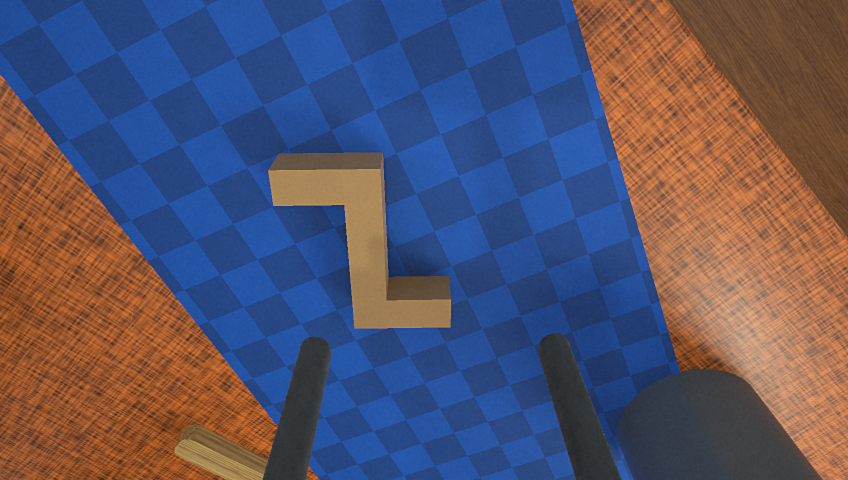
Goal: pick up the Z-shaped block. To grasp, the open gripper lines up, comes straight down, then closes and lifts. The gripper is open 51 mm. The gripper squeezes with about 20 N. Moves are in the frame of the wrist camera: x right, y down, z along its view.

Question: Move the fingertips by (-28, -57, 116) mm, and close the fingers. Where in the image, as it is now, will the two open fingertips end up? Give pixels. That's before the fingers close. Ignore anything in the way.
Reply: (312, 173) and (424, 172)

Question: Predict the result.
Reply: A finger hits the Z-shaped block on the way in.

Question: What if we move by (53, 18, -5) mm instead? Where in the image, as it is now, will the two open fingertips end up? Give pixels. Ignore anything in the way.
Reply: (550, 429) and (763, 426)

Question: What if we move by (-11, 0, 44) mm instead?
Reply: (321, 321) and (476, 319)

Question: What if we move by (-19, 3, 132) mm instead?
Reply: (337, 300) and (442, 299)

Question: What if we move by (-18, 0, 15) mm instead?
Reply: (276, 336) and (462, 334)
